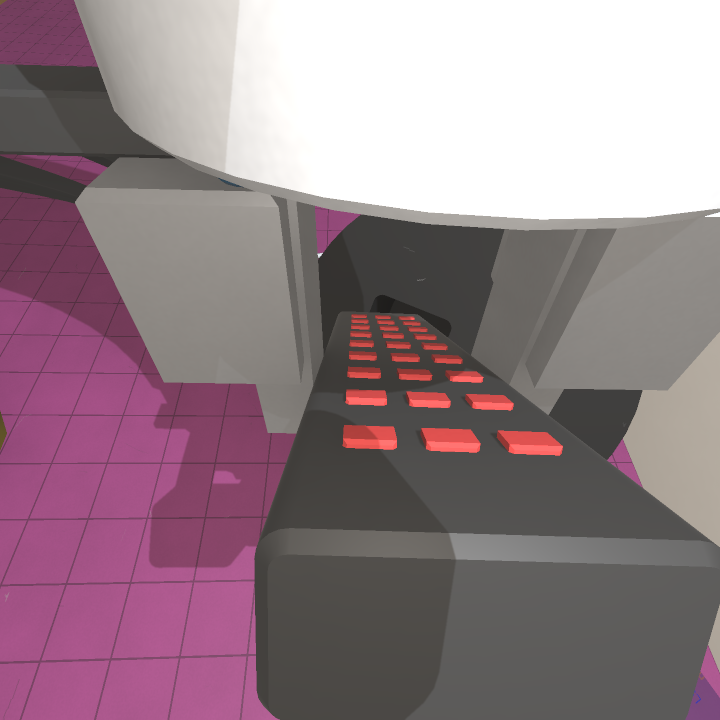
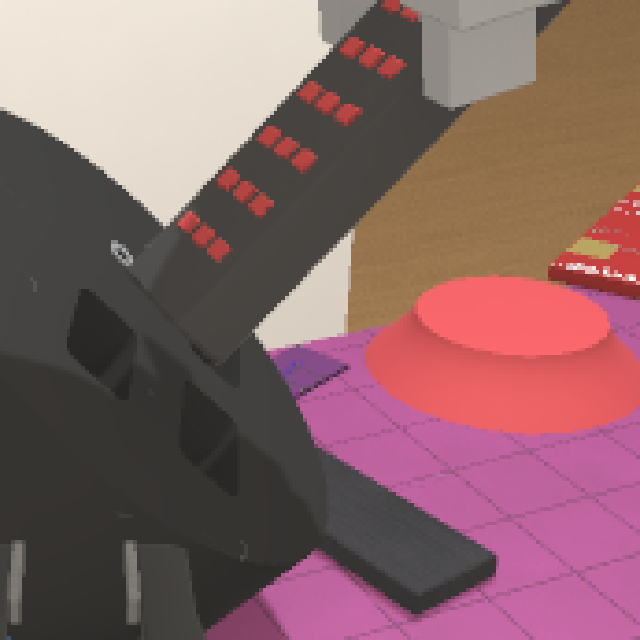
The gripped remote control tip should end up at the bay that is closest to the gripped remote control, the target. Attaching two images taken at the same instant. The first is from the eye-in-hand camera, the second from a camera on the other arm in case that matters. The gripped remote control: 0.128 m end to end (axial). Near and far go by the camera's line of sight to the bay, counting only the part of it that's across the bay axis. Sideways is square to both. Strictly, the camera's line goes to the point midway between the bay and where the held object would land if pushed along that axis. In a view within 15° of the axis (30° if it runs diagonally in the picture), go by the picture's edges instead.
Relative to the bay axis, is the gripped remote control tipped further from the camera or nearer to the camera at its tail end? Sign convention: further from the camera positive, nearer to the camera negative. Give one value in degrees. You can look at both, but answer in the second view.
17
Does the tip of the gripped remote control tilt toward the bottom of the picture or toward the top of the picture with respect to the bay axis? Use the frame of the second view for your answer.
Down
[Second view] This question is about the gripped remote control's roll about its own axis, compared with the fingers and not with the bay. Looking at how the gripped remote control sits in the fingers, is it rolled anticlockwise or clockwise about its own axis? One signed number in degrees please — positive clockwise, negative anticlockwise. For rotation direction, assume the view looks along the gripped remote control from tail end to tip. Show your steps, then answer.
Across its tip, its midline runs from [150, 300] to [189, 334]
Square in the fingers, that would run from [150, 300] to [188, 334]
So it's rolled about 1° clockwise
Answer: 1
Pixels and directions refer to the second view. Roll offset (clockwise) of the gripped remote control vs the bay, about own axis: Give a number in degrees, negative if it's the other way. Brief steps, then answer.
Across its tip, its midline runs from [150, 300] to [189, 334]
Matched to the bay, that would run from [147, 297] to [192, 338]
So it's rolled about 18° anticlockwise
Answer: -18
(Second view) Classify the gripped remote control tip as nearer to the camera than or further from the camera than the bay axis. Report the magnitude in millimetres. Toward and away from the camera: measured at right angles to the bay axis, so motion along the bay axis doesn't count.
Nearer, 5.3 mm
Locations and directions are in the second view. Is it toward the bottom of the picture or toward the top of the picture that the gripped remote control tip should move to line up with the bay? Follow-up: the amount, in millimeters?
Up, 5.7 mm
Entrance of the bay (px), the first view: [406, 328]
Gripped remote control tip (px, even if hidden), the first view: [378, 332]
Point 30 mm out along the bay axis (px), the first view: [392, 331]
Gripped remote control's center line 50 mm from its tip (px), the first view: [389, 364]
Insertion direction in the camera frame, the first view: [0.27, -0.11, 0.96]
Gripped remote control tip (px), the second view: [170, 318]
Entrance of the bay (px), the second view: [103, 341]
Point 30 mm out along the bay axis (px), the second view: [201, 252]
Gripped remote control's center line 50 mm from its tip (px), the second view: [339, 139]
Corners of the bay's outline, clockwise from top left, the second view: [82, 282], [139, 334], [127, 405], [63, 349]
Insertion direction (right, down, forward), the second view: [-0.67, 0.60, 0.43]
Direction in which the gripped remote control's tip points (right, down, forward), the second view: [-0.68, 0.72, 0.15]
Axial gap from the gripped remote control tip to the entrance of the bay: 17.0 mm
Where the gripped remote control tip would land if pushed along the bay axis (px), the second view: [114, 367]
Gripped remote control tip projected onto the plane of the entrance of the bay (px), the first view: [387, 331]
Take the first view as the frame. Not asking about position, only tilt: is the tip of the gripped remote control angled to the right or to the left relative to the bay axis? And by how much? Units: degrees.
Left, 16°
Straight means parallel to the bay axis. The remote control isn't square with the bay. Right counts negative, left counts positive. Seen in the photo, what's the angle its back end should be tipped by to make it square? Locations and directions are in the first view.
16°
